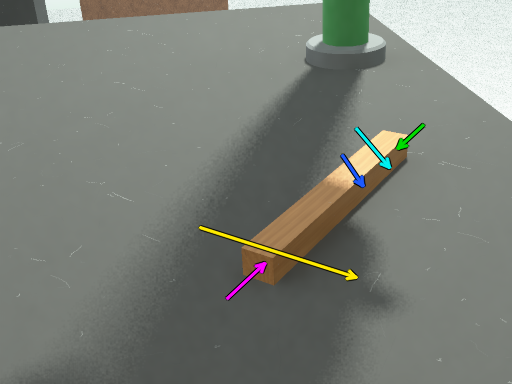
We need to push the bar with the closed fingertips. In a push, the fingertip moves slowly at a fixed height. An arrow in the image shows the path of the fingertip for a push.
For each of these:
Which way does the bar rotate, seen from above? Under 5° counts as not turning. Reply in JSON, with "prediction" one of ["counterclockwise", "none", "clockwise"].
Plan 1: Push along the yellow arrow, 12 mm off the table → {"prediction": "counterclockwise"}
